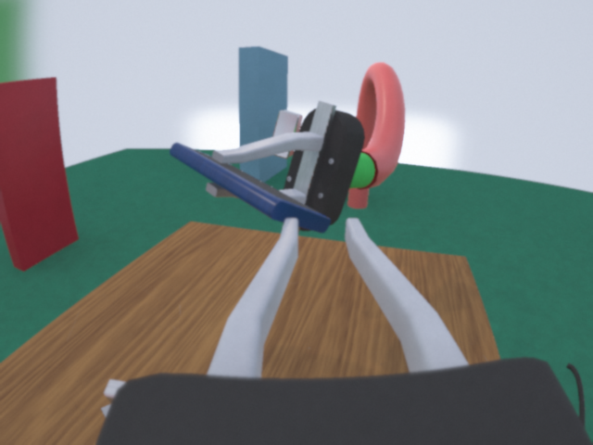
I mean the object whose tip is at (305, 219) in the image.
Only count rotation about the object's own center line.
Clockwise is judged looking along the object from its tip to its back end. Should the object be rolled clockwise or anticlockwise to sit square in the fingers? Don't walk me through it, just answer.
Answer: anticlockwise
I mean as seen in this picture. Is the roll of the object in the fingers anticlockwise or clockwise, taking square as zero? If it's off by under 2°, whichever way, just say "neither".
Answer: clockwise
